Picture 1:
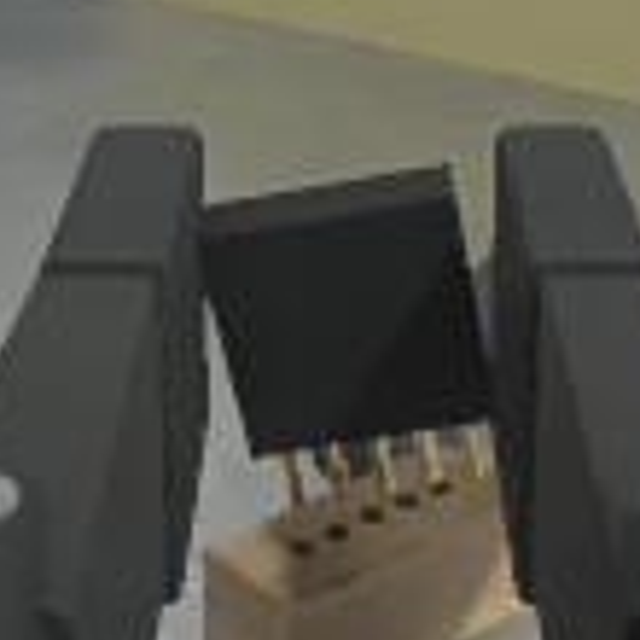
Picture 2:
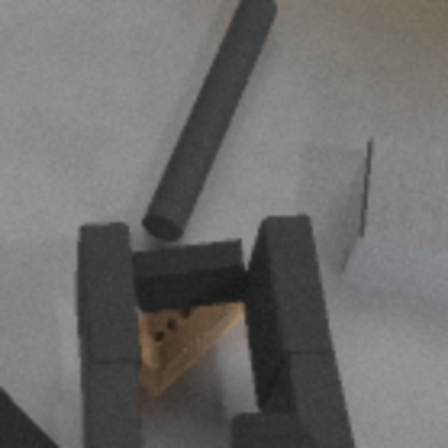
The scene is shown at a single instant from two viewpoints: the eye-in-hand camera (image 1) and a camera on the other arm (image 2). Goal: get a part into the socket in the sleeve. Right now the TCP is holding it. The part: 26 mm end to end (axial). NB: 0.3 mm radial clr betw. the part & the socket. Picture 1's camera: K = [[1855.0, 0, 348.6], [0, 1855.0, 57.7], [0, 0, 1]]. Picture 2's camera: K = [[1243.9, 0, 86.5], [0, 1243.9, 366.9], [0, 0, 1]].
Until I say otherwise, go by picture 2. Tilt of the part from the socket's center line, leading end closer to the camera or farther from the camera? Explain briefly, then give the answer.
If it were straight, the part would be seen about 29° from end-on
It's seen about 17° from end-on
Its tail end leans 29 - 17 = 12° closer to the camera, so its leading end points farther from the camera
Answer: Farther
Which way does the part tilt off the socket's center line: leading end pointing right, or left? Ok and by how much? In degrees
7° right
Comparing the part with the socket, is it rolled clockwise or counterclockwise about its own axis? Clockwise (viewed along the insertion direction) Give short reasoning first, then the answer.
Across its leading end, its midline runs from (151,311) to (236,300)
Matched to the socket, that would run from (164,336) to (223,275)
So it's rolled about 41° clockwise
Answer: Clockwise
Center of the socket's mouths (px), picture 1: (372,515)
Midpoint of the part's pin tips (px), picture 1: (387,486)
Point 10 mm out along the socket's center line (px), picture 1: (372,398)
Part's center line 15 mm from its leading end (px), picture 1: (351,327)
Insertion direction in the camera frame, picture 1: [0.00, 0.96, 0.29]
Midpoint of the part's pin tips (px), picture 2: (194,306)
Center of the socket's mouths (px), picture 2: (185,312)
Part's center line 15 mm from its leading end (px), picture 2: (189,280)
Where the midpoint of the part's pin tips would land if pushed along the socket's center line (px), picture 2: (192,312)
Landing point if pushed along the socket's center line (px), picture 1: (387,515)
